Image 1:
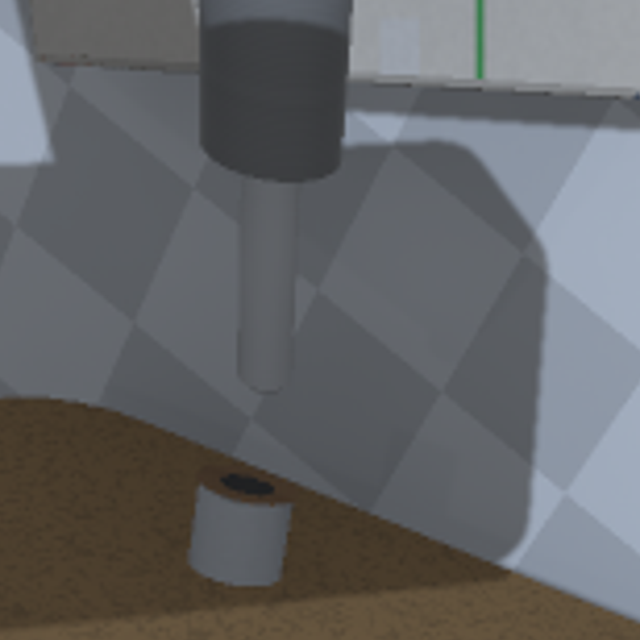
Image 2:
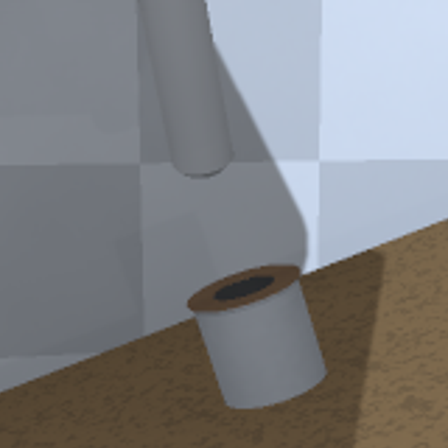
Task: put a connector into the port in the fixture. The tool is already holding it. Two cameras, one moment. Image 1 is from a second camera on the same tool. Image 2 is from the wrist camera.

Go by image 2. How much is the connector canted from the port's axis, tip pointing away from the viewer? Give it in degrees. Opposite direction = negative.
17
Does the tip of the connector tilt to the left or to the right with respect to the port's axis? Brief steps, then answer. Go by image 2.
Tip at [204, 167]
10 mm back along its center line: [174, 15]
If it were straight, that would be at [152, 7]
The difference has a component of 18.5 px to the right
At about 16.53 px/mm, that's 18.5 / 16.53 = 1.1 mm
Its rear end leans asin(1.1 / 10) = 6° that way, so its tip points to the left
Final answer: left
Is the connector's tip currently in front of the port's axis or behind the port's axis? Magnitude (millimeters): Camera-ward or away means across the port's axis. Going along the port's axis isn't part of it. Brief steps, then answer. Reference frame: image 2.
Image 2: tip at [204, 167], port at [243, 288]
Image 1: tip at [264, 382], port at [247, 485]
Let g be the gap along the axis, d the offset away from image 2's camera, and s the offset to the right in image 2
s ≈ 0.0 mm
In image 2 it looks 7.9 mm out along the axis: 0.96 g + 0.27 d = 7.9
In image 1 it looks 0.0 mm across the axis (right is positive): 0.66 d + 0.75 s = 0.0
Solving: g = 8.2 mm, d = 0.0 mm
Final answer: 0.0 mm
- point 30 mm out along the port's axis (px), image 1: [312, 72]
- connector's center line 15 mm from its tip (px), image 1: [270, 191]
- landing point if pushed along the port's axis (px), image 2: [243, 288]
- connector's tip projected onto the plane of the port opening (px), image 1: [248, 485]
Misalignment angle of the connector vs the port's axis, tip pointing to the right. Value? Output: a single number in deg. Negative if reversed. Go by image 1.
6
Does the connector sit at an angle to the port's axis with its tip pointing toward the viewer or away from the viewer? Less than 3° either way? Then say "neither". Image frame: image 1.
away
